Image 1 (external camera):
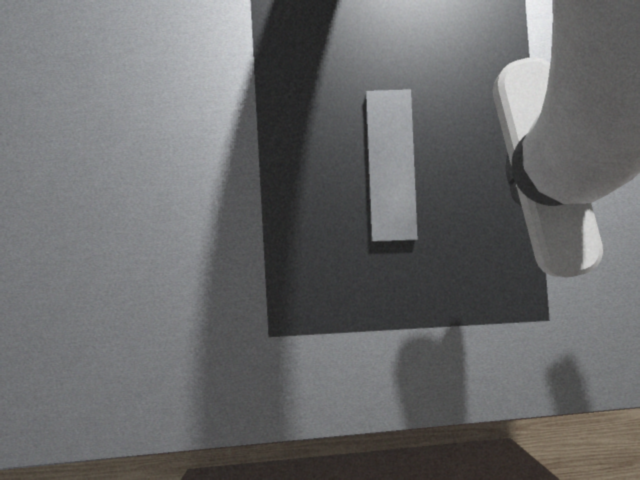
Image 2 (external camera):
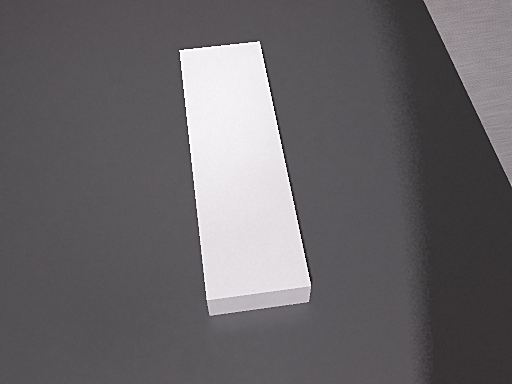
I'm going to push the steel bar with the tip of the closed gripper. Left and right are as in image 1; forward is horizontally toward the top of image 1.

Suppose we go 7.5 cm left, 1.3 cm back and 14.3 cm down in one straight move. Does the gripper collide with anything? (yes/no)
yes
